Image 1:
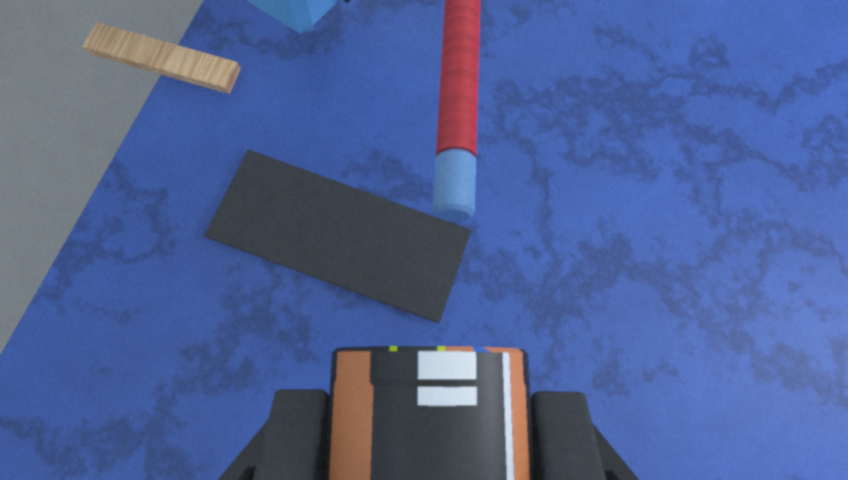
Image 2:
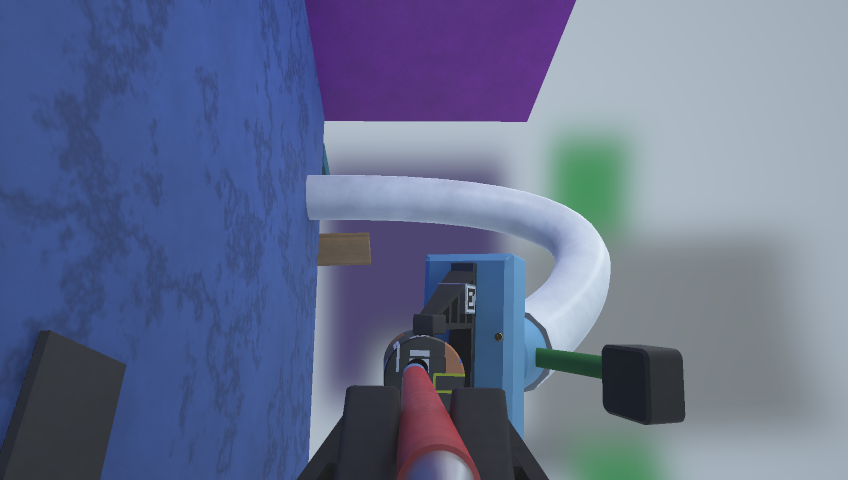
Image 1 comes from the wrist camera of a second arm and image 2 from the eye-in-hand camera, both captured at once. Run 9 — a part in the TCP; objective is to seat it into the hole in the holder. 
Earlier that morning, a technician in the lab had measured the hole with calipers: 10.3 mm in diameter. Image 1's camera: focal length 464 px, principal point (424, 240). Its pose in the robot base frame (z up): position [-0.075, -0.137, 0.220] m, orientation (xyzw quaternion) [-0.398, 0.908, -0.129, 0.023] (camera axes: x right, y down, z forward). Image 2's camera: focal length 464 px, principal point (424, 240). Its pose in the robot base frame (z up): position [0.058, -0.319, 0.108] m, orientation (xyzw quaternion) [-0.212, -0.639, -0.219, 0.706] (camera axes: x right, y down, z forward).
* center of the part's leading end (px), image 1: (453, 215)
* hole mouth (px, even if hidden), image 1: (447, 349)
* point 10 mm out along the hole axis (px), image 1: (447, 300)
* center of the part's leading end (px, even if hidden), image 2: (414, 375)
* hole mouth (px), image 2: (417, 369)
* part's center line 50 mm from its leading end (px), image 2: (417, 391)
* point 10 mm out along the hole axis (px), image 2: (418, 372)
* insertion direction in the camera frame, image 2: [-0.09, 0.14, 0.99]
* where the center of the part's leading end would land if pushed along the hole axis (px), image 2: (410, 366)
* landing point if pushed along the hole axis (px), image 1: (454, 350)
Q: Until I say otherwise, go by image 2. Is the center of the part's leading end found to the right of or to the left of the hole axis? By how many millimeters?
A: left, 3.2 mm
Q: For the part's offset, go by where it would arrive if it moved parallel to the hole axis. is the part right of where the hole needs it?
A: no
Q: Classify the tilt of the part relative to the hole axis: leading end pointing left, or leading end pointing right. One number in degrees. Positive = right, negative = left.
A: 3
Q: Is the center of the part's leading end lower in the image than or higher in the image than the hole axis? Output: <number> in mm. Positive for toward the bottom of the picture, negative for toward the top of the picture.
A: -1.7
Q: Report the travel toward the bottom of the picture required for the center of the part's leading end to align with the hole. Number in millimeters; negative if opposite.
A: 1.7
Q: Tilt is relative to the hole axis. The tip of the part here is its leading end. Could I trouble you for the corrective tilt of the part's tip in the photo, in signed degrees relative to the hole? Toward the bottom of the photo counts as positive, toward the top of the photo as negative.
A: -3°
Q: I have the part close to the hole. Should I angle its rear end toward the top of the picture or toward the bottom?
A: Bottom
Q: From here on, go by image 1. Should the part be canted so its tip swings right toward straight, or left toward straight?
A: Right
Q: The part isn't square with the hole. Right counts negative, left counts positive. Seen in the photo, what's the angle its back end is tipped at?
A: -3°
